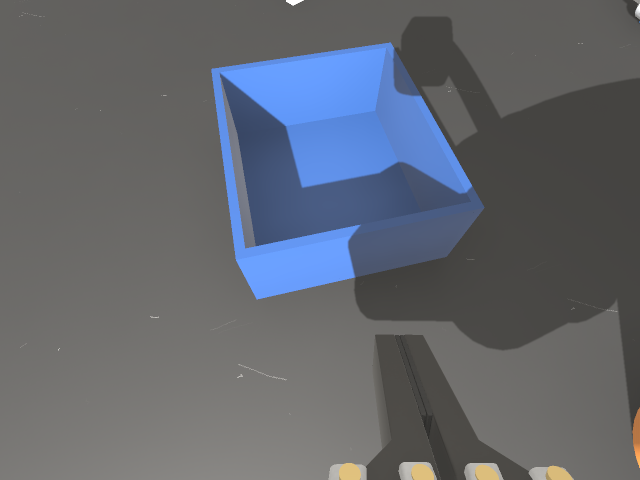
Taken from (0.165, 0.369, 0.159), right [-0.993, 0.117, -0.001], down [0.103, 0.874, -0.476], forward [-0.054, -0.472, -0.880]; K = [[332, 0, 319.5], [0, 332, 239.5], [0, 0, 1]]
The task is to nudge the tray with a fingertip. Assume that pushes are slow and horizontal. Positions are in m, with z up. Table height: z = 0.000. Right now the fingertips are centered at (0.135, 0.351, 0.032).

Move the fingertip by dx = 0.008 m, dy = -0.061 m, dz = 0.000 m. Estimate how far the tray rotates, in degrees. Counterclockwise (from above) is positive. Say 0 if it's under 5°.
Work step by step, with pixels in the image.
The push goes from (397, 353) to (349, 216).
In the image, it goes mostly up.
The center of mass is at (328, 169). Projected to the push's height, it's at (328, 149).
The push's line passes through the center of mass.
Pushing up, through the center of mass, slides it with almost no turn.
Answer: 0
